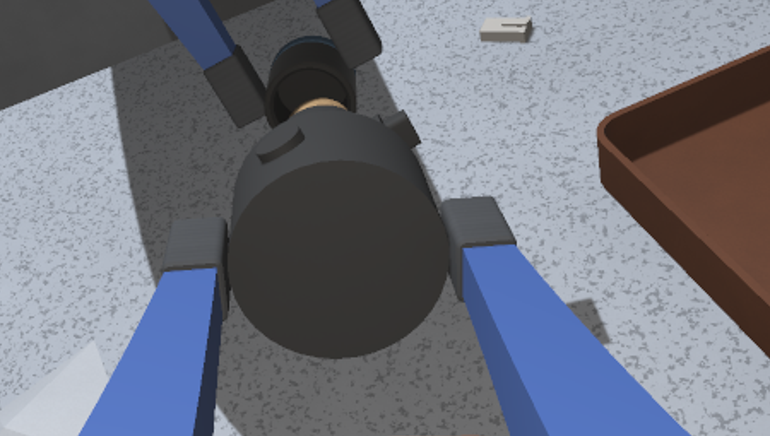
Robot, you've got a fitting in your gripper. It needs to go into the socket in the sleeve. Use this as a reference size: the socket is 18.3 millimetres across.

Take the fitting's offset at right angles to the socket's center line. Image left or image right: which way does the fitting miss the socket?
Image right

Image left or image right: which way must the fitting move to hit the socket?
Image left

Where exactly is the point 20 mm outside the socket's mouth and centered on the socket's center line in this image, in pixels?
(307, 137)

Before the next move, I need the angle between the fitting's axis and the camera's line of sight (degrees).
19.1 degrees

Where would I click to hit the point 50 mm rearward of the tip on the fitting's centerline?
(332, 217)

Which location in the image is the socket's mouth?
(310, 106)

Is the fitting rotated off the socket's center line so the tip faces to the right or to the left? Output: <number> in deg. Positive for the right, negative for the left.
-3.6

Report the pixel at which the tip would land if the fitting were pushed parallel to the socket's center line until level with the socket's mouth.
(321, 108)

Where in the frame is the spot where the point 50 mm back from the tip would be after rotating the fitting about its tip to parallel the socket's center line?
(314, 229)

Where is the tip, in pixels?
(320, 130)

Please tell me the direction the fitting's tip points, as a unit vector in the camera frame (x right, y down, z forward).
[-0.05, -0.42, 0.91]

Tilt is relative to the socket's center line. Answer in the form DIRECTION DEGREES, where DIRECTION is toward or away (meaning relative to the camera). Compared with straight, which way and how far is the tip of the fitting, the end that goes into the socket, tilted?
away 3.1

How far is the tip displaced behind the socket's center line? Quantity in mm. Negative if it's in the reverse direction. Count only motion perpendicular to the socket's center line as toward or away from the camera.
0

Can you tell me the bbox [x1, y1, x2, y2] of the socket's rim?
[273, 71, 347, 141]
